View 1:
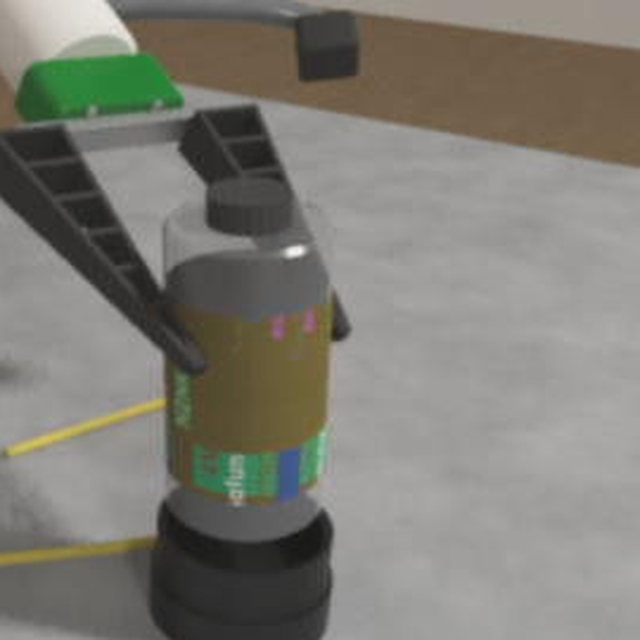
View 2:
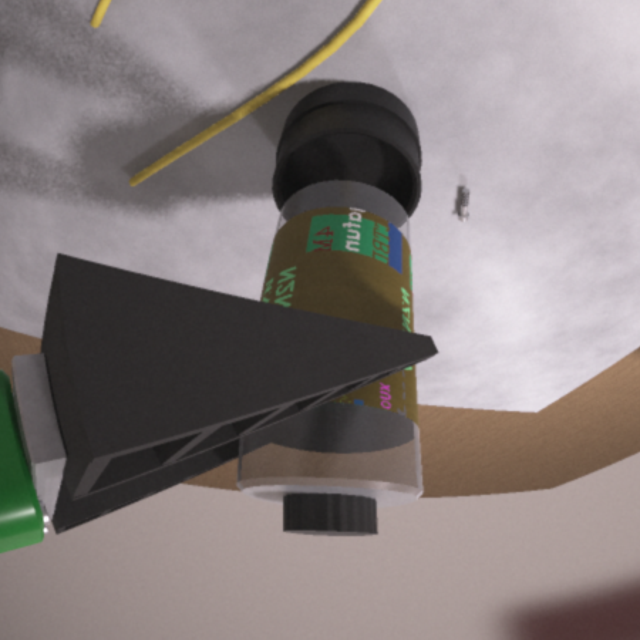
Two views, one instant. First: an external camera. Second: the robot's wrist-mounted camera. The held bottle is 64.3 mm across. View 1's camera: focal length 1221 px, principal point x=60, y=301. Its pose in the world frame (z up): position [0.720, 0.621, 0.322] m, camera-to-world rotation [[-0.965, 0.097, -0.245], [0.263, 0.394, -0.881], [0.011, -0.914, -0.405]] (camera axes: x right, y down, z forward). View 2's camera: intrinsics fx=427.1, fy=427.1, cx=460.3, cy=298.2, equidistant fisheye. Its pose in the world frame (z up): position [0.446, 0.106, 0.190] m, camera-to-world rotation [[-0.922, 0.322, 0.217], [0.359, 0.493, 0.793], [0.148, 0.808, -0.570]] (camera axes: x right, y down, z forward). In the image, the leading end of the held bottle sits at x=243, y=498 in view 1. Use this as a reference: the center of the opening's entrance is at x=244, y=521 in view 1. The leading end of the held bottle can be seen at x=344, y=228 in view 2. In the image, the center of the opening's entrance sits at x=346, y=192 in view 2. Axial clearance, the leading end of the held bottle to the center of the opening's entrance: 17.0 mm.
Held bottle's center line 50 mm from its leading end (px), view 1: x=245, y=393
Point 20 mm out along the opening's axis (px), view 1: x=248, y=481
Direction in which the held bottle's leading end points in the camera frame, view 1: [0.05, 0.91, 0.42]
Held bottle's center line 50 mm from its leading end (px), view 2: x=335, y=317
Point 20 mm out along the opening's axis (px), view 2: x=344, y=220
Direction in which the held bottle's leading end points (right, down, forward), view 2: [-0.09, -0.83, 0.56]
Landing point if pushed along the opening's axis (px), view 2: x=345, y=205
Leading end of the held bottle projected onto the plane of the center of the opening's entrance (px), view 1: x=240, y=532
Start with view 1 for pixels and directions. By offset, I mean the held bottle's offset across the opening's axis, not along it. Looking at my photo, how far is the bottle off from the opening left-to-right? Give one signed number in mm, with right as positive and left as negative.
-1 mm
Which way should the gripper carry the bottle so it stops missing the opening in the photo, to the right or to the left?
It should carry it to the right.
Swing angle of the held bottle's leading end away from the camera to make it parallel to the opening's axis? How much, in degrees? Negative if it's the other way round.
-1
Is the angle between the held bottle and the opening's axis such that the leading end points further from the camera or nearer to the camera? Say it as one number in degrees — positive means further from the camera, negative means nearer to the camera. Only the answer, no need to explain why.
1
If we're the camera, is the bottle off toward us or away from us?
toward us
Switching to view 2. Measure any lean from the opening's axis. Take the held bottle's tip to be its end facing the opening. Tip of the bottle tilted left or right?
Right
